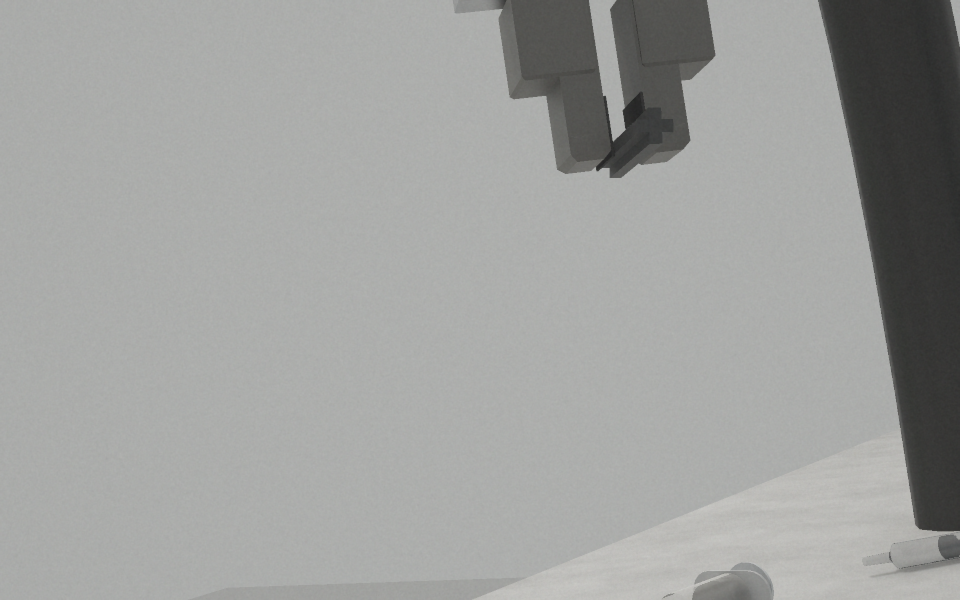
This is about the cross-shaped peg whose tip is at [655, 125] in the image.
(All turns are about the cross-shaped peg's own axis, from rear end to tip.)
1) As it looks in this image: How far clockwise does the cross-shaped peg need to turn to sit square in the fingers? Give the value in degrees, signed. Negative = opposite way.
-6

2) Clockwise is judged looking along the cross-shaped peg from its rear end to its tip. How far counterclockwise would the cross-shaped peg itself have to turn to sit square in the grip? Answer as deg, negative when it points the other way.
-6

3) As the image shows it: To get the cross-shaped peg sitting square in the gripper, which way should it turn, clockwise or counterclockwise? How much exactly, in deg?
Counterclockwise, 6°

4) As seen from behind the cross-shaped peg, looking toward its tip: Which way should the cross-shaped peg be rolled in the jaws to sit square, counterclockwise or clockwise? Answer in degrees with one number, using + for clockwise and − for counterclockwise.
6
